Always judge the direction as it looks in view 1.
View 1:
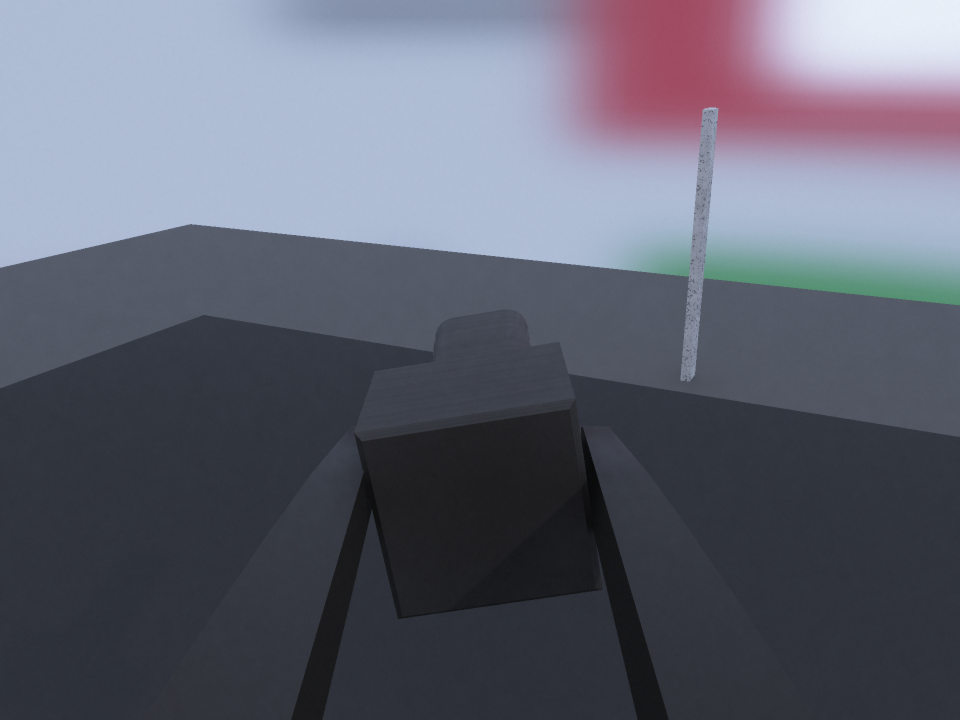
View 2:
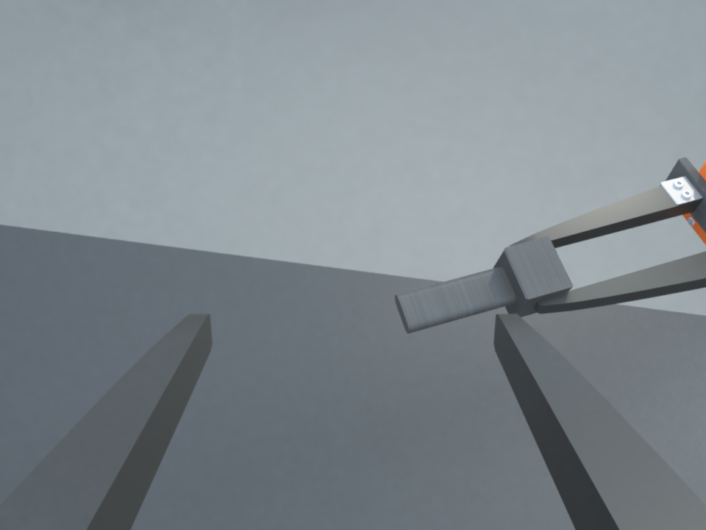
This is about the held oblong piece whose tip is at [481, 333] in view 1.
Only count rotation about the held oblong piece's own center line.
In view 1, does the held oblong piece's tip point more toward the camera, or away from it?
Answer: away
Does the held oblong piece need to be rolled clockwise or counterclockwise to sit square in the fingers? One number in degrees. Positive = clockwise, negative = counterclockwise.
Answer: +10
